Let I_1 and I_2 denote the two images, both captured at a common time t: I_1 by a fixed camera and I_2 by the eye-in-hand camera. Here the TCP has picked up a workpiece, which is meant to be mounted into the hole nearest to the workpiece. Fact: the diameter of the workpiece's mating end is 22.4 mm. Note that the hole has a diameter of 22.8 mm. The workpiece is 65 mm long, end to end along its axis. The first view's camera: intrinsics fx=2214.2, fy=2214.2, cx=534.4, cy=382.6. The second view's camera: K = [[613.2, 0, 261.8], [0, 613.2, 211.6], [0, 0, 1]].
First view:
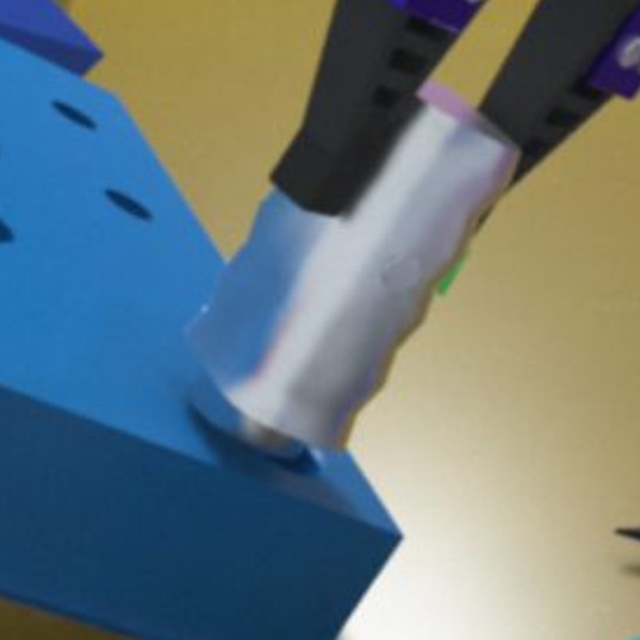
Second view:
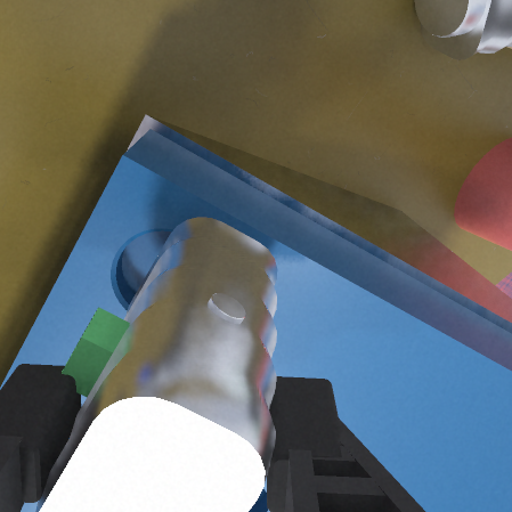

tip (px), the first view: (243, 422)
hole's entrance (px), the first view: (267, 434)
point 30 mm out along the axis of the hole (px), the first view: (357, 294)
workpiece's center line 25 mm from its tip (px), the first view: (317, 300)
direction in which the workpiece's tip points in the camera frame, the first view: [-0.53, 0.83, 0.20]
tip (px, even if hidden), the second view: (203, 283)
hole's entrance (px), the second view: (163, 278)
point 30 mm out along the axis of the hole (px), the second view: (137, 344)
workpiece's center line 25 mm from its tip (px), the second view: (188, 342)
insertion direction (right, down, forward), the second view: [0.01, -0.30, 0.95]
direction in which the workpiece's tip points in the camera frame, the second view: [0.03, -0.34, 0.94]
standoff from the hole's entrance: 2.2 mm
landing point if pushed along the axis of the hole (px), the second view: (204, 279)
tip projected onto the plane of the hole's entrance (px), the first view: (236, 433)
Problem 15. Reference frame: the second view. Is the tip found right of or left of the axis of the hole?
right
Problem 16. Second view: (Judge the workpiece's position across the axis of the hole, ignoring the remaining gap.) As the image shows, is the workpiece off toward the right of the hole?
Yes
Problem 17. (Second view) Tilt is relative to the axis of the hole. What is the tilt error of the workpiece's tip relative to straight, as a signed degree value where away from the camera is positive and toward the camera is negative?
-2°
